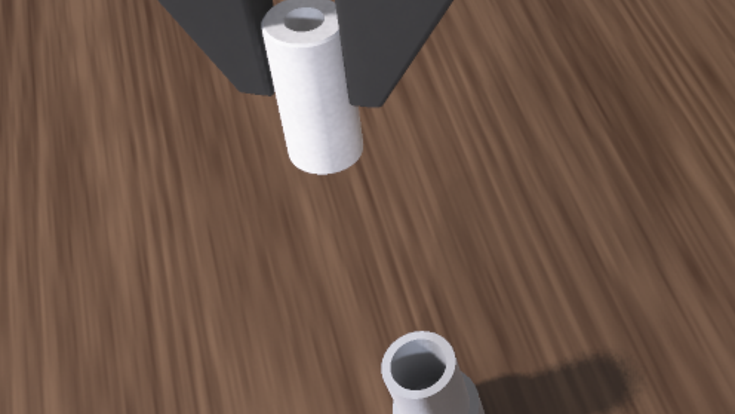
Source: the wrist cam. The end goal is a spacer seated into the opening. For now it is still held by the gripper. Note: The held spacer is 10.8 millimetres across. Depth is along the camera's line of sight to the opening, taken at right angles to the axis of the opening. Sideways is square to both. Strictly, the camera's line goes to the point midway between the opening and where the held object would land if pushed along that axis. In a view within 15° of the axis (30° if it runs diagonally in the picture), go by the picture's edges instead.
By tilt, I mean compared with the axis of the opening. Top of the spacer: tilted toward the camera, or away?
Away

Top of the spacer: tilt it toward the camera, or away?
Toward

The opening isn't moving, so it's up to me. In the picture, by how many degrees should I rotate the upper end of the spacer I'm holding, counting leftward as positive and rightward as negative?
10°

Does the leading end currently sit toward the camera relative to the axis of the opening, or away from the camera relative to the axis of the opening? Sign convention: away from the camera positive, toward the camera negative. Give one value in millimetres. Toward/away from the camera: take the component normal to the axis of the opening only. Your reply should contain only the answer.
6.3

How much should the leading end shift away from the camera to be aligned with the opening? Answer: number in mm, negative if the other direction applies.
-6.3
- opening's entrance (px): (418, 364)
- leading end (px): (326, 148)
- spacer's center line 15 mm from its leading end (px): (311, 64)
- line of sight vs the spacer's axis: 48°
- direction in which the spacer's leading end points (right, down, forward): [0.00, 0.64, 0.77]
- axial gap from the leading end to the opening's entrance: 58.4 mm
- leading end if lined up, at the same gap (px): (339, 178)
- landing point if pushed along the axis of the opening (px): (407, 338)
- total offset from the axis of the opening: 6.3 mm
